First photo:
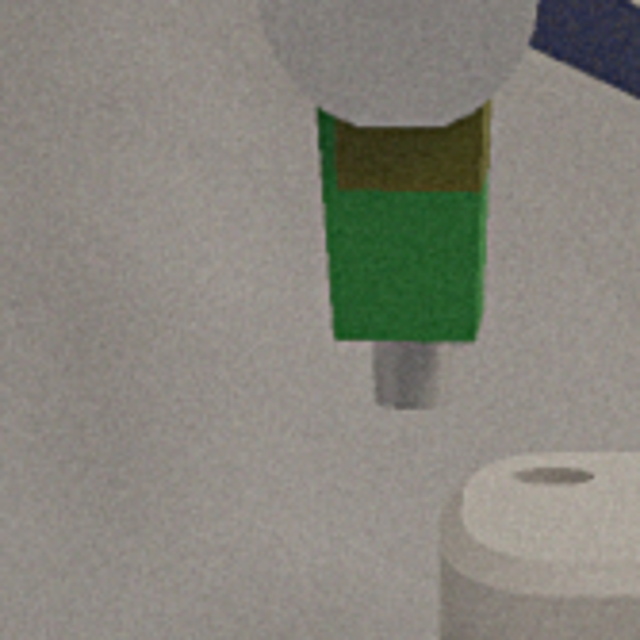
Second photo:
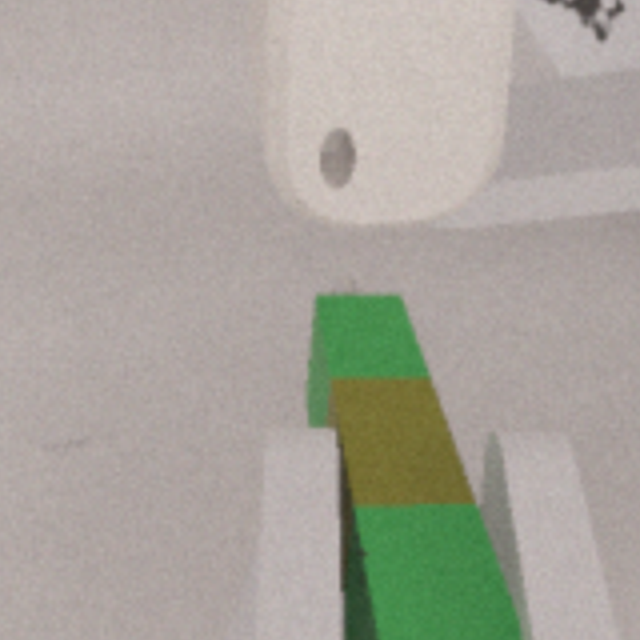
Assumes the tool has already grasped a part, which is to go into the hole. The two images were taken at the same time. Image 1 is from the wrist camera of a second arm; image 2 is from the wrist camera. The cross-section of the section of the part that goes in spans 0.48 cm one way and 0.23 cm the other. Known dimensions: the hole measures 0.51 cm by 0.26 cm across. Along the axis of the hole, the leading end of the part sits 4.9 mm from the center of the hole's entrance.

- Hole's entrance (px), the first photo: (553, 476)
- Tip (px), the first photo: (411, 403)
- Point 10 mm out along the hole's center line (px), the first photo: (554, 327)
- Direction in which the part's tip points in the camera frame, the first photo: [-0.01, 0.96, 0.28]
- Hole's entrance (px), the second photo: (337, 158)
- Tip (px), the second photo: (342, 302)
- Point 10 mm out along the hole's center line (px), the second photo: (358, 235)
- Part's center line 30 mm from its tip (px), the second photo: (418, 624)
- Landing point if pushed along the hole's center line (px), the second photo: (332, 263)
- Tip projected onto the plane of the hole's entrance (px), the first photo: (413, 475)
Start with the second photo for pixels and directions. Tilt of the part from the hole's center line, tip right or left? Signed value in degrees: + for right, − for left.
0
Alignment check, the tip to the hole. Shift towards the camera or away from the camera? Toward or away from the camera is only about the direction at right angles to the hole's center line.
Towards
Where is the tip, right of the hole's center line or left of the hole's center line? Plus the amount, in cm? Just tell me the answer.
Left, 0.22 cm
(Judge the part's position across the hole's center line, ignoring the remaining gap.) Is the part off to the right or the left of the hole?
It's off to the left.
